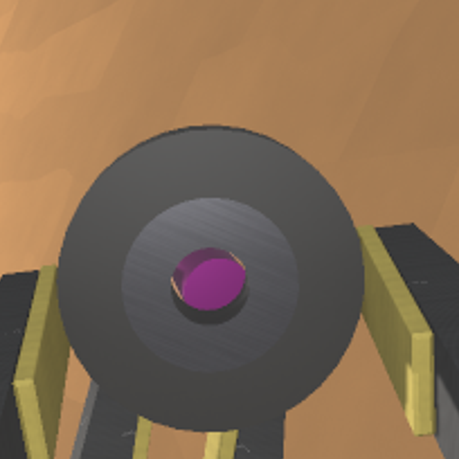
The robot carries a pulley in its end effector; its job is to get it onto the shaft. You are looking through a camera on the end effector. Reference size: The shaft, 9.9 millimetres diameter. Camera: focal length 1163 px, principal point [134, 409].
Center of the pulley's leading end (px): [208, 273]
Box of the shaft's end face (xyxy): [184, 258, 252, 326]
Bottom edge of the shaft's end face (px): [217, 326]
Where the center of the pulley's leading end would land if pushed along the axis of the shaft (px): [206, 270]
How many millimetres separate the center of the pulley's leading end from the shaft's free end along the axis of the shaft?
Can't tell exactly from nearly end-on: probably 0 to 15 mm. A look from the side would settle it.
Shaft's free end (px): [218, 292]
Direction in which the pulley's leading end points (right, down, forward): [0.03, -0.30, 0.95]
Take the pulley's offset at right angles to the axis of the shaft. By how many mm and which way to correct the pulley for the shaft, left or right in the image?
1.8 mm right
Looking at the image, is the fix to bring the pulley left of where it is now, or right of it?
The fix is to bring it right.
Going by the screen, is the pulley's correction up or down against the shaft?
The correction is down on the screen.
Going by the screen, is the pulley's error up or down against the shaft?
The error is up on the screen.
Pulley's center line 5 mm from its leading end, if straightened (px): [212, 280]
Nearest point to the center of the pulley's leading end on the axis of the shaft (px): [220, 295]
